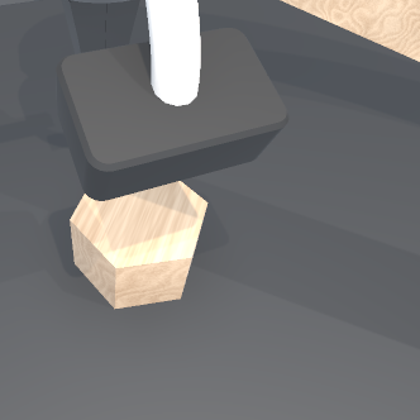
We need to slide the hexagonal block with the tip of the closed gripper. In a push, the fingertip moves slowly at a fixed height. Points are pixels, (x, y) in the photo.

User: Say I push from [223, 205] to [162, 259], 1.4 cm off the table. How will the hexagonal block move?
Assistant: It slides, and turns clockwise by about 30° (seen from above).
